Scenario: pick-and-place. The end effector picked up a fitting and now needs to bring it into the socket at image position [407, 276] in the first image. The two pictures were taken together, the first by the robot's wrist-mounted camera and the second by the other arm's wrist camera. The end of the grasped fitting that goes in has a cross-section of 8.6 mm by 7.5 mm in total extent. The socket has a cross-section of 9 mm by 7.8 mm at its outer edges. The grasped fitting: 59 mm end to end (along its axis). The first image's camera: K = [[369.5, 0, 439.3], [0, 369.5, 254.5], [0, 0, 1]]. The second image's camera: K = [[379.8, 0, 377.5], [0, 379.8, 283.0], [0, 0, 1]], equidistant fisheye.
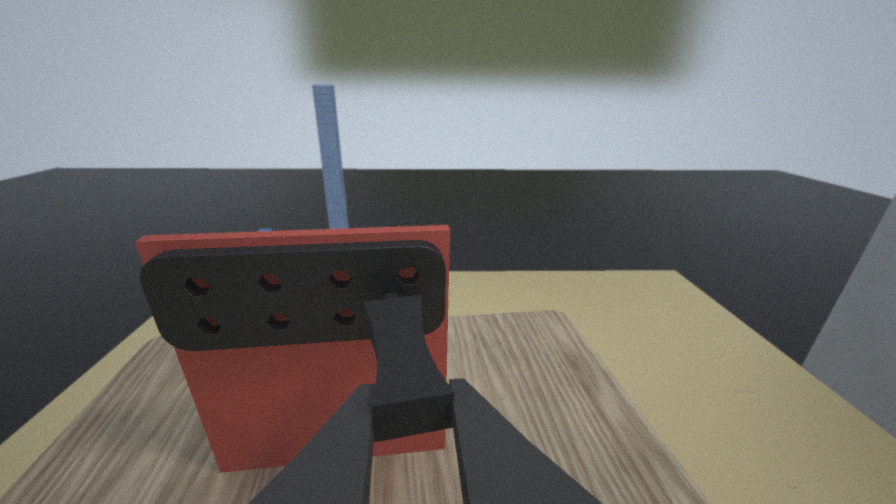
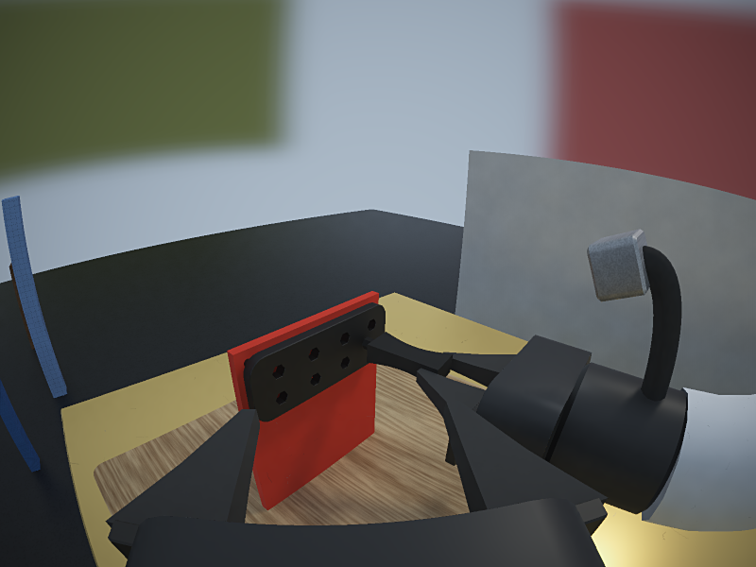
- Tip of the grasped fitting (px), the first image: (391, 300)
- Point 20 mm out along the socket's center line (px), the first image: (410, 302)
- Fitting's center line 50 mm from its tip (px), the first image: (409, 392)
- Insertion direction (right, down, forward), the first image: [-0.12, -0.42, 0.90]
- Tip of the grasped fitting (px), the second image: (365, 342)
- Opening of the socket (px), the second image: (371, 325)
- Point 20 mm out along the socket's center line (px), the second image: (395, 334)
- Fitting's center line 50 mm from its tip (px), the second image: (431, 366)
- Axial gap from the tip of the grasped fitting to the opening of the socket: 0.6 mm
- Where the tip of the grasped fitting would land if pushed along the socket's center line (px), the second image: (364, 342)
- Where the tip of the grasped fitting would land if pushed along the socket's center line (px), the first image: (391, 299)

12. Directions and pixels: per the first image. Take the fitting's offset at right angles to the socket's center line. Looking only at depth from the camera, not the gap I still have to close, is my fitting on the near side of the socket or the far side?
It's on the far side.

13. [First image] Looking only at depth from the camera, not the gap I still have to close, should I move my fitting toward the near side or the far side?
Toward the near side.

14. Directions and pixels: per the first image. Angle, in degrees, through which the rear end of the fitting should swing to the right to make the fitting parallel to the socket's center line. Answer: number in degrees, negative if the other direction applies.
-6

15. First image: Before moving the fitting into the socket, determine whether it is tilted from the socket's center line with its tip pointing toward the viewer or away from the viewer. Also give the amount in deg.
Toward, 1°

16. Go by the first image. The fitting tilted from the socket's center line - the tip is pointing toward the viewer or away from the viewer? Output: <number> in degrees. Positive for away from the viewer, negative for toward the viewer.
-1

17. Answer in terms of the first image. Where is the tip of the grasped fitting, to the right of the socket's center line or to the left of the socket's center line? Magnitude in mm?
Left, 7.3 mm

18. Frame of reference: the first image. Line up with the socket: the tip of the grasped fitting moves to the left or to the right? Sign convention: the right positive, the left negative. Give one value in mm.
+7.3
